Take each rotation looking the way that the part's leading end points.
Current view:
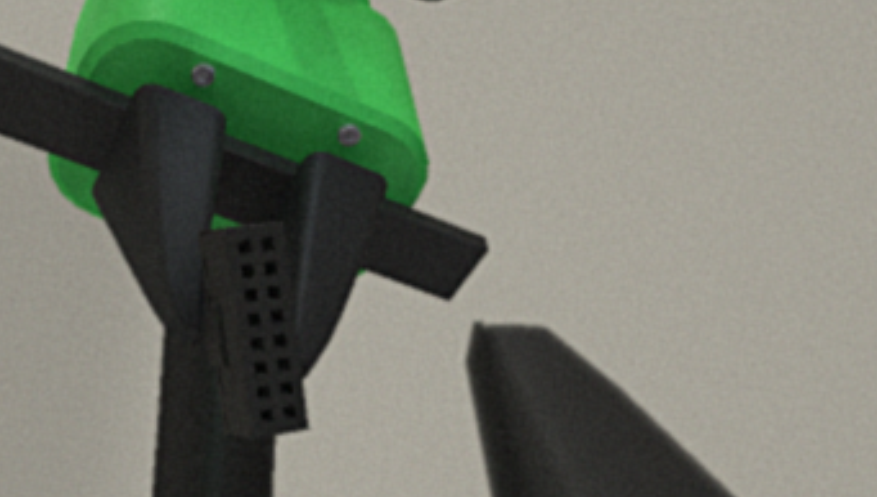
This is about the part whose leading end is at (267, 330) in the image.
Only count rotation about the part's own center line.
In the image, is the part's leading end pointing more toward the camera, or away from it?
Toward
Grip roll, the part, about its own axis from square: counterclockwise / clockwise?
Clockwise
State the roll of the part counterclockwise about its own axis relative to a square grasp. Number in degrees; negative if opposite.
-25.8
